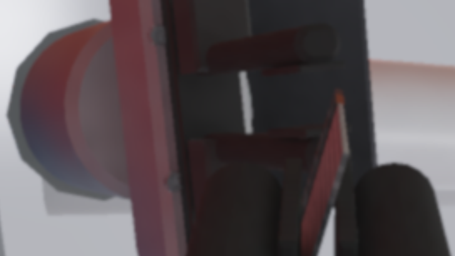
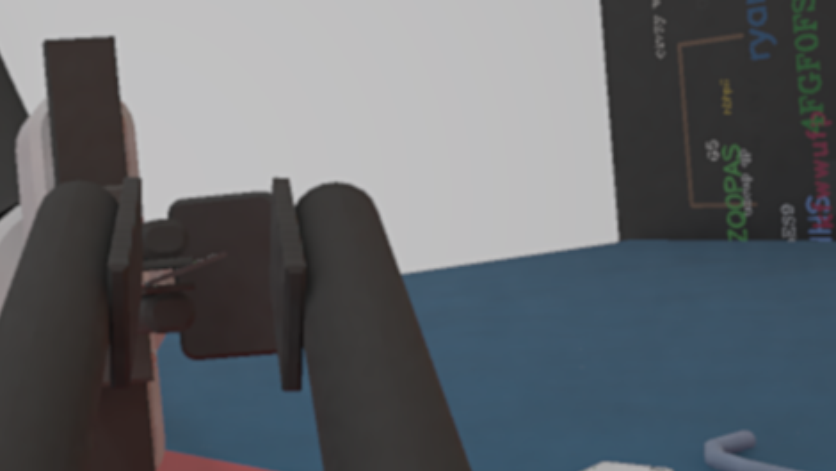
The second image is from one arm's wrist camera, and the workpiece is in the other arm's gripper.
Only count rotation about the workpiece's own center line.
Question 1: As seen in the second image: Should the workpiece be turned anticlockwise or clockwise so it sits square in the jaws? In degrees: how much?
16° clockwise
